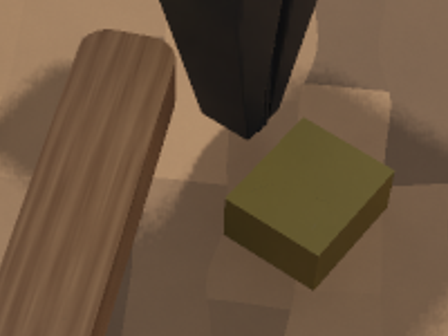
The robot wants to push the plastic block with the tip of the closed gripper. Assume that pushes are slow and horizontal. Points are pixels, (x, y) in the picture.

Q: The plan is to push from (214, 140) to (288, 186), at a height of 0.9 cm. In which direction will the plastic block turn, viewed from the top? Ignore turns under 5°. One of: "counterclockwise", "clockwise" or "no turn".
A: no turn
